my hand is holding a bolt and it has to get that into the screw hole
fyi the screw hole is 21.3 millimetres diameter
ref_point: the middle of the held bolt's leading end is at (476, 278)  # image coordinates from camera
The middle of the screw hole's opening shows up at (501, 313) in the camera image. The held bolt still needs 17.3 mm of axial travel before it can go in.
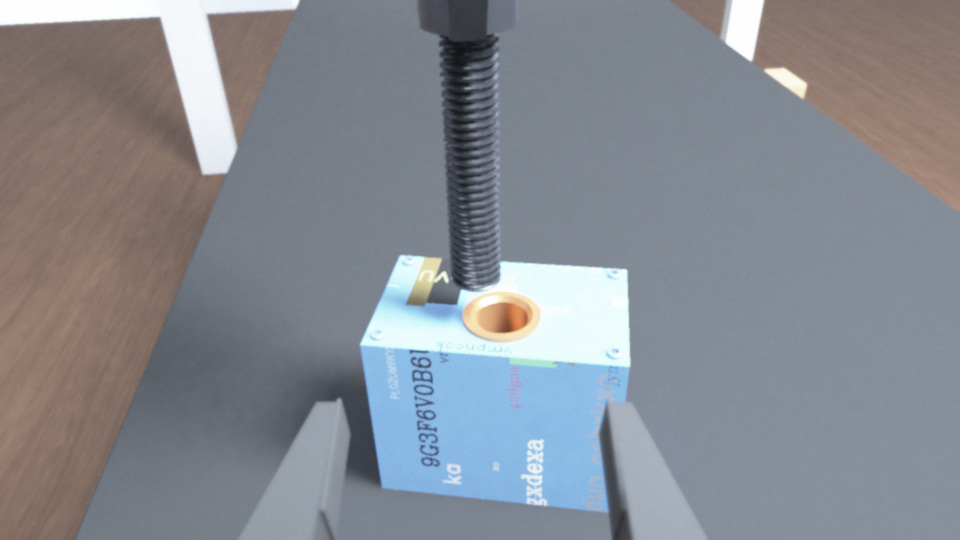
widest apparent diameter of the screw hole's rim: 53 px
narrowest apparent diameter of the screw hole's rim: 32 px
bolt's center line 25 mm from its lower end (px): (474, 223)
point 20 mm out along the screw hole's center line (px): (501, 272)
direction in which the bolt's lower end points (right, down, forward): [0.02, 0.83, 0.56]
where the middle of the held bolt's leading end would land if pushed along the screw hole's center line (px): (477, 314)
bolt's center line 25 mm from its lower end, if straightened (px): (474, 223)
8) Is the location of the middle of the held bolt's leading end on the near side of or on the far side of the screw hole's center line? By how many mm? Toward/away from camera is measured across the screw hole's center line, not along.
0.1 mm to the far side
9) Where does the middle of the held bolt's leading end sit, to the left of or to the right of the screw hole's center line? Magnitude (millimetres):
9.8 mm left
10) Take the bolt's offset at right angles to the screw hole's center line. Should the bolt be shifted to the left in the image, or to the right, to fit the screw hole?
It should be shifted to the right.
